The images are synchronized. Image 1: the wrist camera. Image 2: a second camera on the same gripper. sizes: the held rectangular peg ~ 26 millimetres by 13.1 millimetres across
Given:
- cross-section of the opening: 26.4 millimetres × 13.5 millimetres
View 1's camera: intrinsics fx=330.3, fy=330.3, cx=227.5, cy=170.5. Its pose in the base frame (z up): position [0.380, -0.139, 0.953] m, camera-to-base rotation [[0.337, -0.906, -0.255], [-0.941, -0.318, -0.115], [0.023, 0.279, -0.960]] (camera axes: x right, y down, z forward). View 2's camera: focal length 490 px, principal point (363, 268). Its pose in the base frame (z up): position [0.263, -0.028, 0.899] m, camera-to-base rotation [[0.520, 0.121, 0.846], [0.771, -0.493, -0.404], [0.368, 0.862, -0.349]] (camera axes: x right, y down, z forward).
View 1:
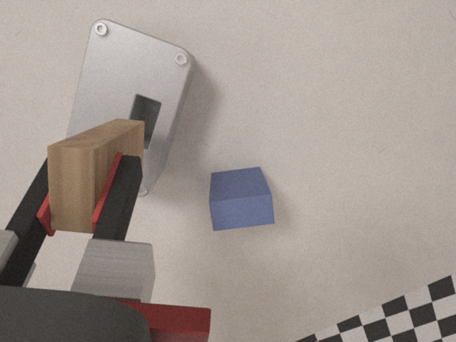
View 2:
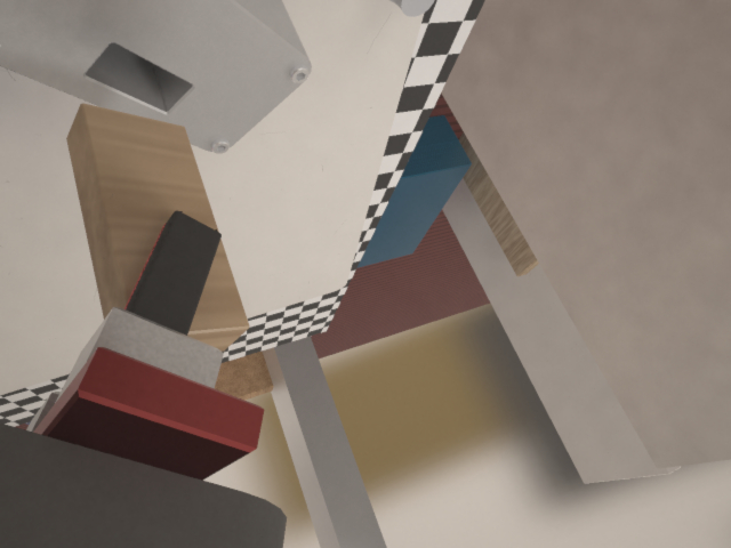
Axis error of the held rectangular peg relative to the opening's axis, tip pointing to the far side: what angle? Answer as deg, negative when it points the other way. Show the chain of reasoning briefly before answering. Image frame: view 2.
If it were straight, the held rectangular peg would be seen about 48° from end-on
It's seen about 47° from end-on
Its back end leans 48 - 47 = 1° to the near side, so its tip points to the far side
Answer: 1

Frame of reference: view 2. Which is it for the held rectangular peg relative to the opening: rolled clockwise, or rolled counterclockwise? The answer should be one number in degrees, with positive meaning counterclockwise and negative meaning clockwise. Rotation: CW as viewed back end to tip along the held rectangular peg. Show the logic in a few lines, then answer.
Across its tip, its midline runs from (75, 120) to (174, 141)
Matched to the opening, that would run from (79, 113) to (169, 147)
So it's rolled about 13° counterclockwise
Answer: 13

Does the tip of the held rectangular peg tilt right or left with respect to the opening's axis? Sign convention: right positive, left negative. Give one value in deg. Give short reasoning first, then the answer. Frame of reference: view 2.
Tip at (128, 131)
30 mm back along its center line: (153, 225)
If it were straight, that would be at (152, 226)
The difference has a component of 0.7 px right
At about 4.46 px/mm, that's 0.7 / 4.46 = 0.2 mm
Its back end leans asin(0.2 / 30) = 0° that way
Answer: 0

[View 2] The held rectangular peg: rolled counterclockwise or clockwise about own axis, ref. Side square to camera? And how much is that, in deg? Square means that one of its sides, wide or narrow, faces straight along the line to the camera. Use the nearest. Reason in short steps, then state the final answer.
Across its tip, its midline runs from (75, 120) to (174, 141)
Square to the camera, that would run from (74, 138) to (177, 125)
So it's rolled about 29° clockwise
Answer: Clockwise, 29°

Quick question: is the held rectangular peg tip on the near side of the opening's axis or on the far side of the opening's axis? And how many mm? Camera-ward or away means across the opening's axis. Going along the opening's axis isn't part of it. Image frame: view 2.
Near side, 4.7 mm

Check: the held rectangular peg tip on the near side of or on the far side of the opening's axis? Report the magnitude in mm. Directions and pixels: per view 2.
Near side, 4.7 mm
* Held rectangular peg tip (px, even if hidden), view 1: (129, 147)
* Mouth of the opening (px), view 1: (142, 122)
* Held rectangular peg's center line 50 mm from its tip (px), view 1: (87, 179)
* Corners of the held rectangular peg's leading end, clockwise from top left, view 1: (117, 119), (143, 122), (141, 174), (116, 171)
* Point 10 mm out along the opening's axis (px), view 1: (137, 125)
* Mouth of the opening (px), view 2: (142, 81)
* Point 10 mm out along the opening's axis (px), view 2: (149, 107)
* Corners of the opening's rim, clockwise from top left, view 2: (112, 43), (194, 86), (167, 113), (84, 76)
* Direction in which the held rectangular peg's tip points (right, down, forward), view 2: [-0.37, -0.86, 0.36]
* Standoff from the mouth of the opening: 21.8 mm
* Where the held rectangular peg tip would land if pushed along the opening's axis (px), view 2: (112, 72)
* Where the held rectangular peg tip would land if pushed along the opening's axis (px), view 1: (140, 138)

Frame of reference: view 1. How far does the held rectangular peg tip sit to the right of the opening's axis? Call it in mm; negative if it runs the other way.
-1.4

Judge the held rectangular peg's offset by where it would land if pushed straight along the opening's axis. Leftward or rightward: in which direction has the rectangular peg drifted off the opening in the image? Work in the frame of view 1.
Leftward
